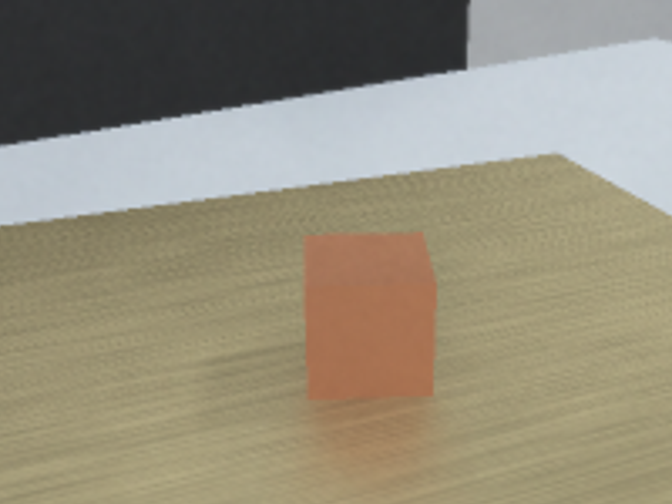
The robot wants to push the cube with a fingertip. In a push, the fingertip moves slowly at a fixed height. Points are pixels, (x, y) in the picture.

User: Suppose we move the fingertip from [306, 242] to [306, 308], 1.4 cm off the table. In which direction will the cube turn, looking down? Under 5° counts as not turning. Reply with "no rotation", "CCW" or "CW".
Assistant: CCW
